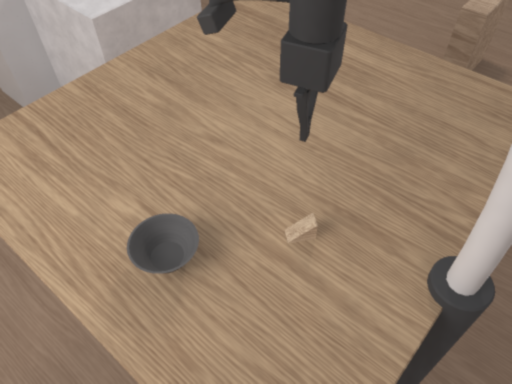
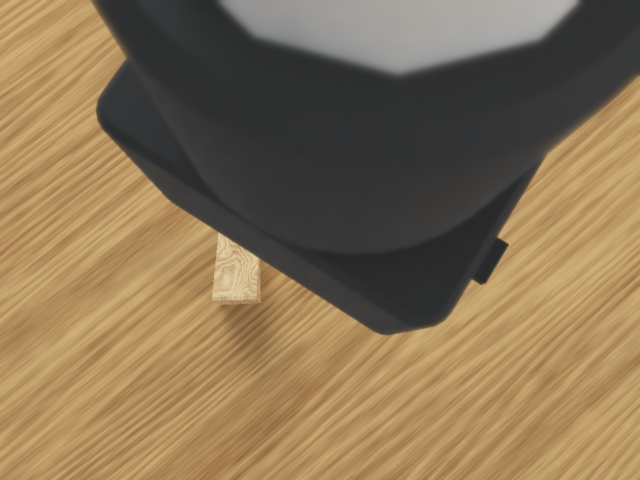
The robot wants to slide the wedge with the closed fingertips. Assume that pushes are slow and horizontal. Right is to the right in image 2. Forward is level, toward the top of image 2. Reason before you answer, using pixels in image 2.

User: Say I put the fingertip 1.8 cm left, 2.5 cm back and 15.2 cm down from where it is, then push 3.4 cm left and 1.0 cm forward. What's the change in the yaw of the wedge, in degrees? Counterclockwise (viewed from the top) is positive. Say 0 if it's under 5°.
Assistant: Center of mass: (238, 276)
Path: (291, 316) to (235, 300)
Looking along the push, its line passes 1.5 cm left of the center of mass.
Pushing on the left turns it clockwise.
Answer: -39
